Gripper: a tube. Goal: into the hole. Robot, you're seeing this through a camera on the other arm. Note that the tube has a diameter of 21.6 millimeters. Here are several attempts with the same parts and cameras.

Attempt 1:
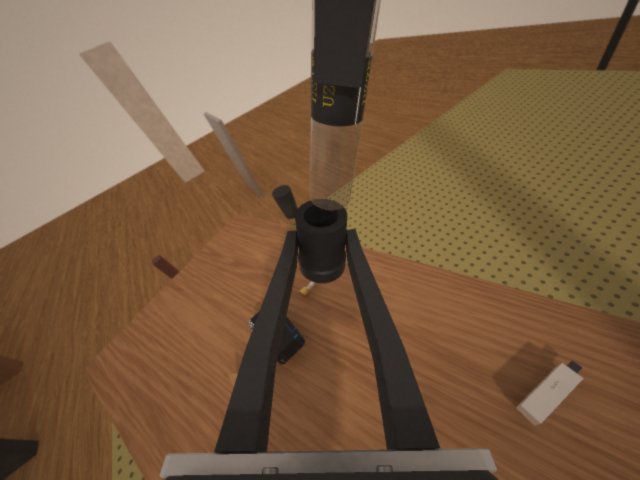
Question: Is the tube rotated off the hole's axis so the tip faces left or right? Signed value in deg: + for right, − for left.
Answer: -3
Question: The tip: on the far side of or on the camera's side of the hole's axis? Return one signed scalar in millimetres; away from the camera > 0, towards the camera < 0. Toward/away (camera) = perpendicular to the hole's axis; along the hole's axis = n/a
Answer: -13.0
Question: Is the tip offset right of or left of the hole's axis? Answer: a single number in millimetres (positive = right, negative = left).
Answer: 5.4
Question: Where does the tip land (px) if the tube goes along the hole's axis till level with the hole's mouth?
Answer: (329, 229)
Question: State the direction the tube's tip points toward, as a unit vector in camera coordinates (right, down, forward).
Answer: [-0.04, 0.69, 0.72]

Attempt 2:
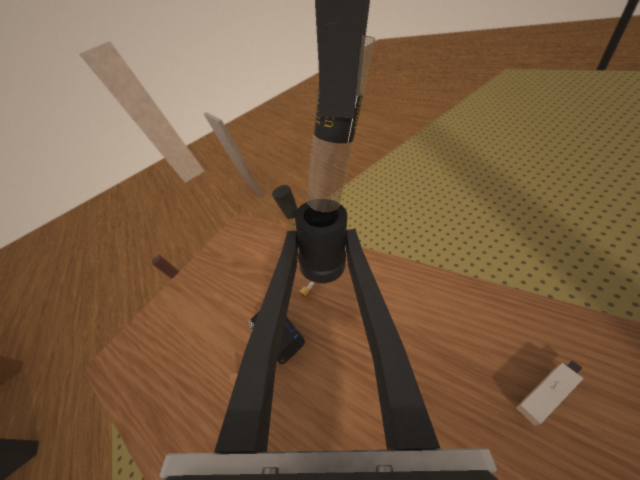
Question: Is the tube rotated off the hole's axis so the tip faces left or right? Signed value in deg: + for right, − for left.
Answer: -9
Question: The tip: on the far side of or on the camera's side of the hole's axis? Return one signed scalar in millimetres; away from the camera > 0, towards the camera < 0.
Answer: 5.4
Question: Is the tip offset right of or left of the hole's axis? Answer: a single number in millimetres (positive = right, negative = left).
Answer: 1.2
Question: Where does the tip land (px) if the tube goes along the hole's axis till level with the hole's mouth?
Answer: (322, 209)
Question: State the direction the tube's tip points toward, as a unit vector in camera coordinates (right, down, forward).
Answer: [-0.13, 0.76, 0.64]

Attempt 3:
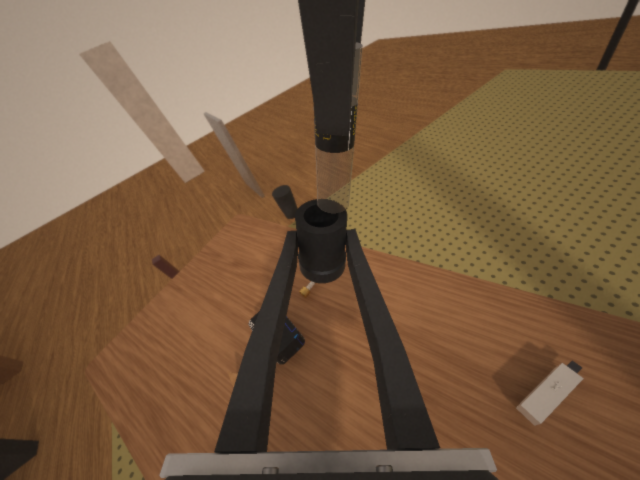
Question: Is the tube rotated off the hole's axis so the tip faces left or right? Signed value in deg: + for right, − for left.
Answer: 0
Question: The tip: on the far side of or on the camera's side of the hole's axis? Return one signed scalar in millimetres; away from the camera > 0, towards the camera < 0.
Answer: 11.2
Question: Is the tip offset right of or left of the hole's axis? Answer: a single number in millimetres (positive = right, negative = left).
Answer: 8.0
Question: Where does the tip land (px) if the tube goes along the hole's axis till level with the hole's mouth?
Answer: (333, 204)
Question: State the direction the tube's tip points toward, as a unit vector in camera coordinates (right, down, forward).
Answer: [0.02, 0.68, 0.74]

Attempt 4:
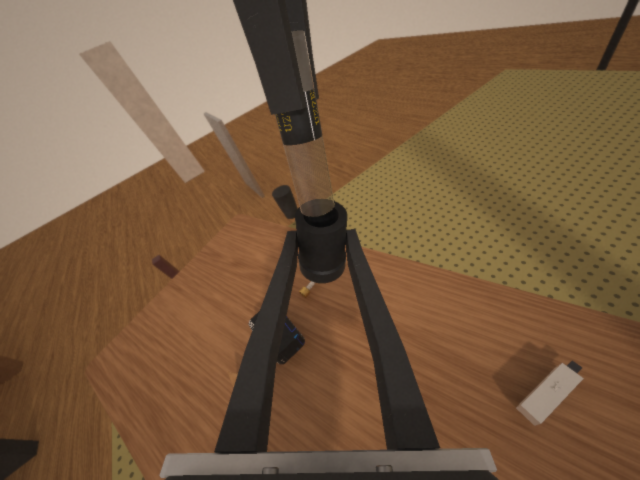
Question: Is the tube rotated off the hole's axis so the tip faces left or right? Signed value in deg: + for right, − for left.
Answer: 9
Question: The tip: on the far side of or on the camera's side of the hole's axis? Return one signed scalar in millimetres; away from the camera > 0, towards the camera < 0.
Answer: -0.2
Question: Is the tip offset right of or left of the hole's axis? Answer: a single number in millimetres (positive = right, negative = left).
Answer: -2.0
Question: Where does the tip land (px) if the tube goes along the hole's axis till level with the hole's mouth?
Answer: (318, 215)
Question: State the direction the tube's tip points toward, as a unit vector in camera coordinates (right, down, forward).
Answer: [0.19, 0.81, 0.56]

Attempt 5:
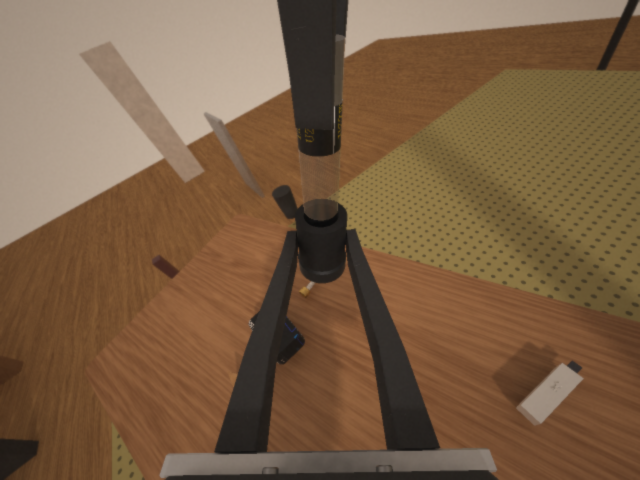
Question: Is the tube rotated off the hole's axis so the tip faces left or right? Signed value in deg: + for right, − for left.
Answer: 0
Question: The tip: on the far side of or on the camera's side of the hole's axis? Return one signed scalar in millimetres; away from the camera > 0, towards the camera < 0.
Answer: 0.0
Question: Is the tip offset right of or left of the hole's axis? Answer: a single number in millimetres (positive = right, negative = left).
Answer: 0.0
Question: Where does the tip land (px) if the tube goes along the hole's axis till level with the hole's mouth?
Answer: (321, 215)
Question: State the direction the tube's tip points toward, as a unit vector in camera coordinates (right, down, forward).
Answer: [0.02, 0.68, 0.74]
